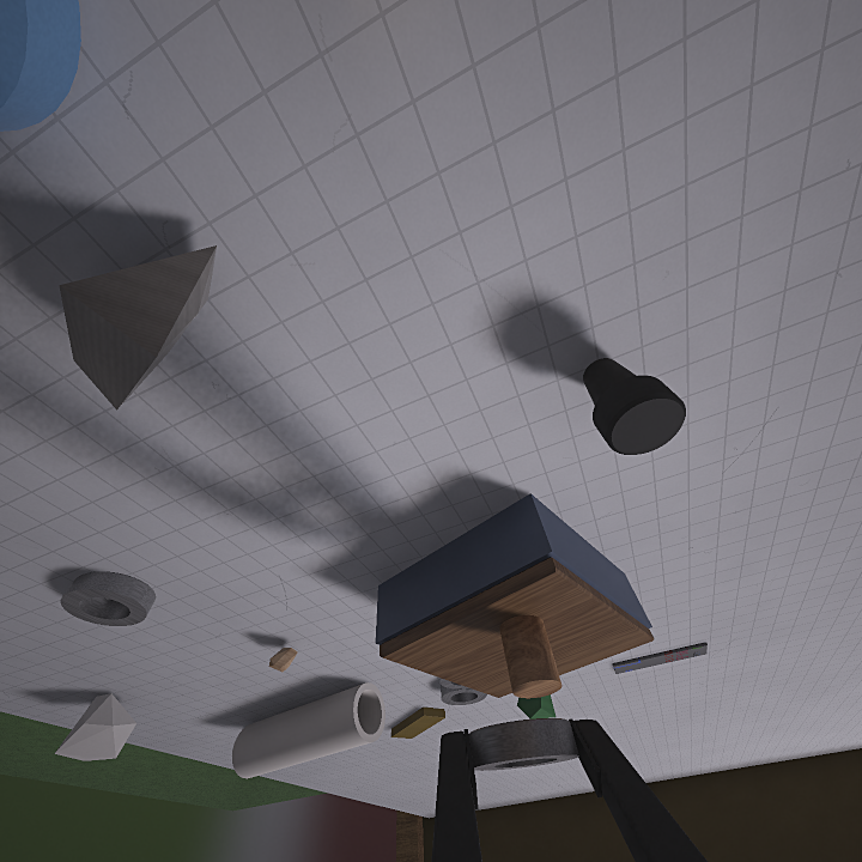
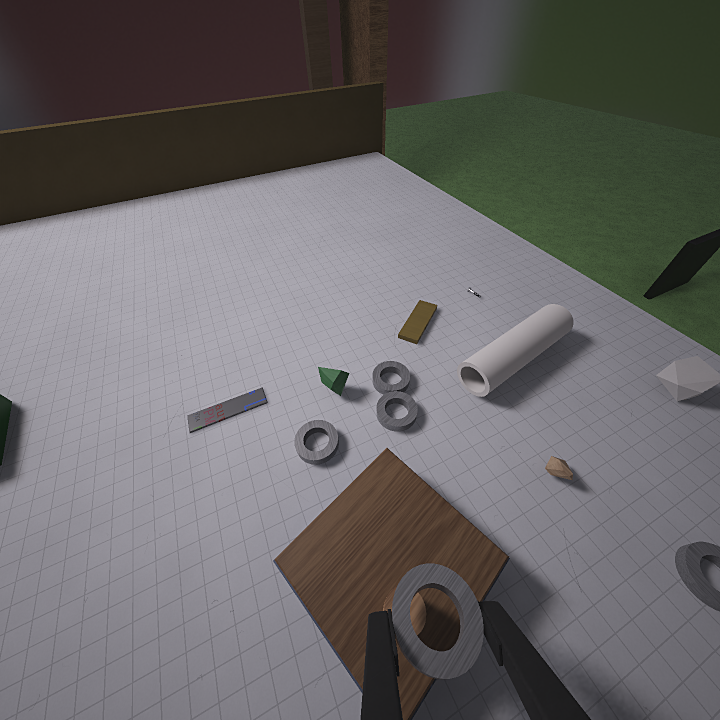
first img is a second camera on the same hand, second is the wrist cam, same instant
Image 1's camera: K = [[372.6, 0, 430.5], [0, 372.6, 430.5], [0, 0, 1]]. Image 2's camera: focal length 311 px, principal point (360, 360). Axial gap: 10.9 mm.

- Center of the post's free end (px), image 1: (537, 689)
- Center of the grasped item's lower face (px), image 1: (518, 728)
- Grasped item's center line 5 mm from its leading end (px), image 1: (522, 749)
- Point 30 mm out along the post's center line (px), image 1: (568, 813)
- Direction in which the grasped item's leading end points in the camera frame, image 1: [-0.08, -0.69, 0.72]
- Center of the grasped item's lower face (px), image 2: (434, 618)
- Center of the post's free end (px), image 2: (405, 610)
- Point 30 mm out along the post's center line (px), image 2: (412, 607)
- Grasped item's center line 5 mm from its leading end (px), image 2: (435, 616)
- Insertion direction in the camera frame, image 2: [0.03, 0.65, 0.76]
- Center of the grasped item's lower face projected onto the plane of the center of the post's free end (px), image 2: (430, 619)
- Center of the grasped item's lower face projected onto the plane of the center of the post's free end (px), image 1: (510, 688)
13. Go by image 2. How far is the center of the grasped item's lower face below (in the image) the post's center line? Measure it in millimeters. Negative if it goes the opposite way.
3
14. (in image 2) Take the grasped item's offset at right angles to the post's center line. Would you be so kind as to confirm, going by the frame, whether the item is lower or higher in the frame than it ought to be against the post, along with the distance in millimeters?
Lower, 3 mm
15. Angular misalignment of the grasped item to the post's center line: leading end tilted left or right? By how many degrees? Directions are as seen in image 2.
Right, 1.0 degrees
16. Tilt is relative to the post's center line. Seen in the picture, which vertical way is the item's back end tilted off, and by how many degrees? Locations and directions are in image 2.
Up, 6.0°
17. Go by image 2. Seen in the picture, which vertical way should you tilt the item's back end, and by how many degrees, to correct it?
Down, 6.0°
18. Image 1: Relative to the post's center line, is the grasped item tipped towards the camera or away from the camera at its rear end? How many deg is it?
Away, 6.0 degrees
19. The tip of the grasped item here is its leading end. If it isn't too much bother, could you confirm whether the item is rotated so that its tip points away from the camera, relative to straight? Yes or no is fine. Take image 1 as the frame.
No
